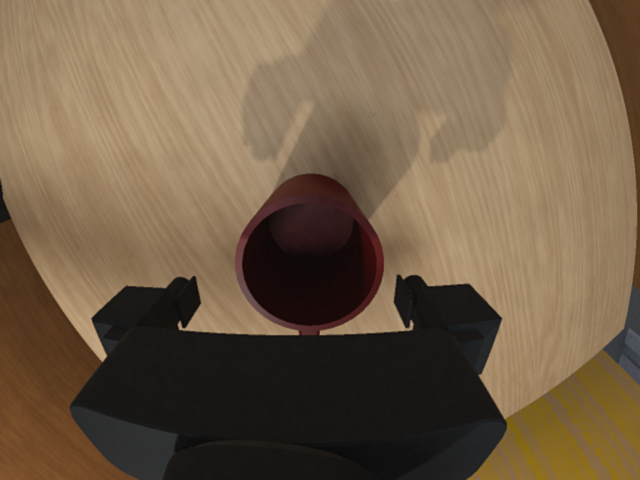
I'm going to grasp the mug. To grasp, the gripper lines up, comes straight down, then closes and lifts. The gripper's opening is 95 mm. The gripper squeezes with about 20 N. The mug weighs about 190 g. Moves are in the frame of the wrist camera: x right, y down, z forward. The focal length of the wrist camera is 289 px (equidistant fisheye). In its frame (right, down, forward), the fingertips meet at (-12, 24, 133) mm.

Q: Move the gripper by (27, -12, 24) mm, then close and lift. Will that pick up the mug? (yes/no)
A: no

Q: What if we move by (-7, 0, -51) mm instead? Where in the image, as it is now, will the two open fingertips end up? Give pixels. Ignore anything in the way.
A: (126, 311) and (415, 315)

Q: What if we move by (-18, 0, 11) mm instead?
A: (177, 285) and (355, 285)

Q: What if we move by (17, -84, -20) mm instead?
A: (223, 103) and (436, 104)
